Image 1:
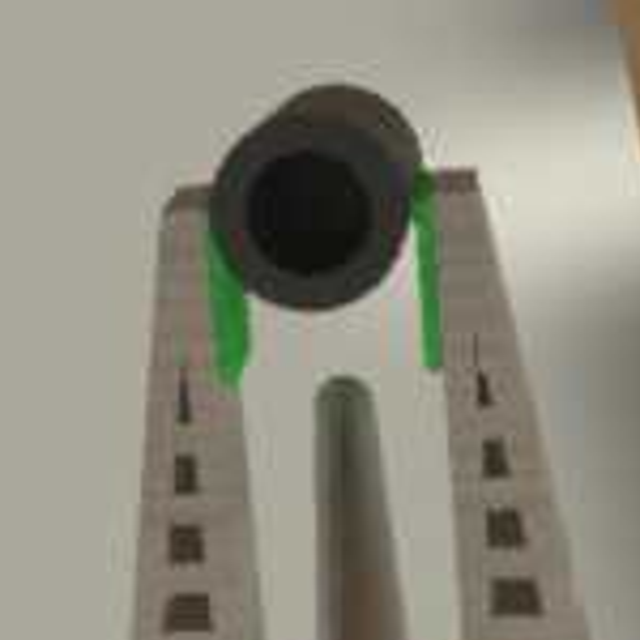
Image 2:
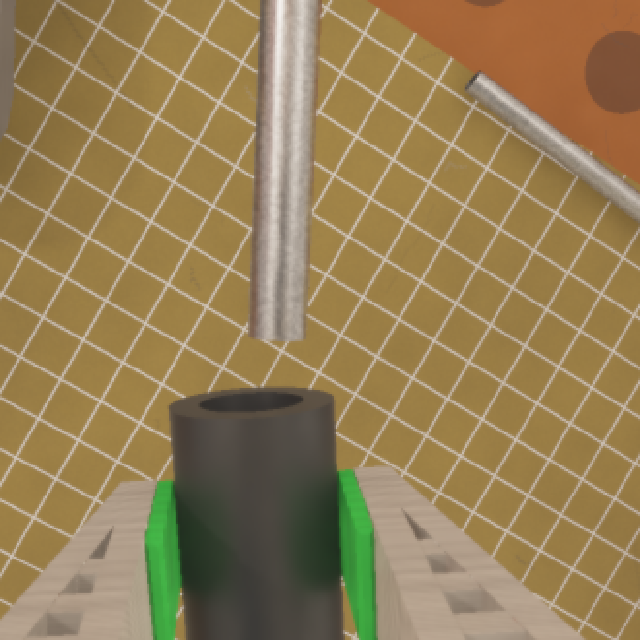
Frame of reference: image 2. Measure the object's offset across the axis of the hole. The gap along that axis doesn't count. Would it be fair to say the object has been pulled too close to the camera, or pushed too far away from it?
pulled
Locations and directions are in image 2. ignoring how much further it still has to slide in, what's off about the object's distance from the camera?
it's too close
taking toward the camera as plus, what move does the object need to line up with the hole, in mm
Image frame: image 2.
-16.5 mm
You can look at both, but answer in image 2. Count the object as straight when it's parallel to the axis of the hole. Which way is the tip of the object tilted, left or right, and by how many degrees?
Left, 5 degrees
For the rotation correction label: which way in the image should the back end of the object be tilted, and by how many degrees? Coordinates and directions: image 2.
Left, 5°
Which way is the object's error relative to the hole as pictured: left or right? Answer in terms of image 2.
Right
